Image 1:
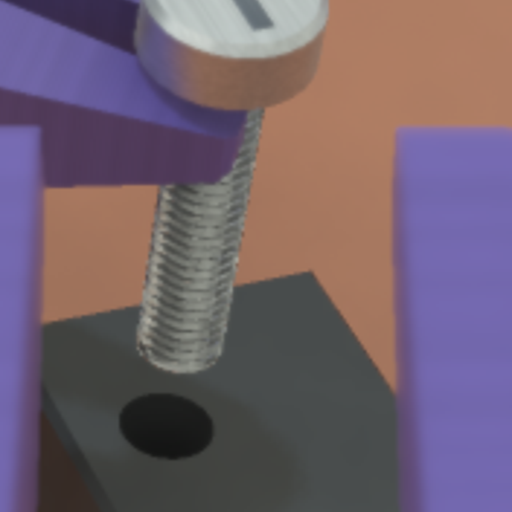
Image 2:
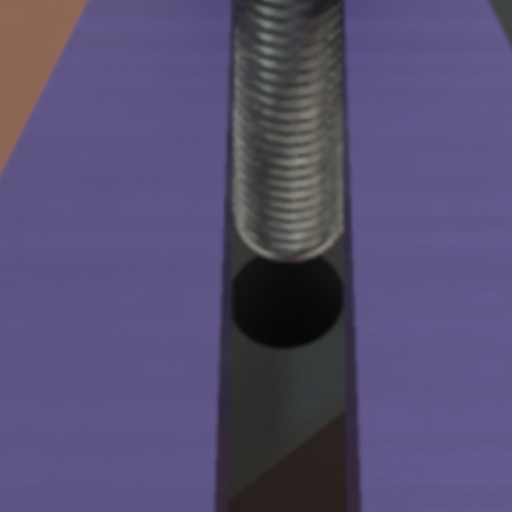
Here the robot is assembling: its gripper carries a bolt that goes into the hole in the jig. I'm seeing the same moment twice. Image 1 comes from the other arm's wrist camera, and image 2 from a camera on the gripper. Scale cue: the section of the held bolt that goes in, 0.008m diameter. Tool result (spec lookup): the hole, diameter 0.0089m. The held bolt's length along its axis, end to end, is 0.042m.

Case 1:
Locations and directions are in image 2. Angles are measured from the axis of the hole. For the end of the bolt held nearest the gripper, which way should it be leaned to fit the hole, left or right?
left
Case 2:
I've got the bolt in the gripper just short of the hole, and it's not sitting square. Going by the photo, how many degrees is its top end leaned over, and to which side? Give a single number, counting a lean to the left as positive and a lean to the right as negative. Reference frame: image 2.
-4°
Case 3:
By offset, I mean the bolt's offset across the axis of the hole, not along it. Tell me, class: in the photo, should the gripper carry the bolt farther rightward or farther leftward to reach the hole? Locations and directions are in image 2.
It should carry it farther leftward.
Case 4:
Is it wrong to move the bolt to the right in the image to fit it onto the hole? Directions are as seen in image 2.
Yes
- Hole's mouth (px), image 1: [166, 425]
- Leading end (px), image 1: [179, 344]
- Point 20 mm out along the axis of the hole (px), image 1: [195, 263]
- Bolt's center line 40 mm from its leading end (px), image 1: [234, 4]
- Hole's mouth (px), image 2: [286, 297]
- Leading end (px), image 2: [289, 217]
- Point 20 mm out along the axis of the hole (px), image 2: [264, 146]
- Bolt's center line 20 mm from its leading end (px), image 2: [289, 44]
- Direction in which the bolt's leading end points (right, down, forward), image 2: [0.00, 0.62, 0.78]
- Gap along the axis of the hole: 11.1 mm
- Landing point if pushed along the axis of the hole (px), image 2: [299, 297]
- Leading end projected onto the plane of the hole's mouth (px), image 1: [163, 433]
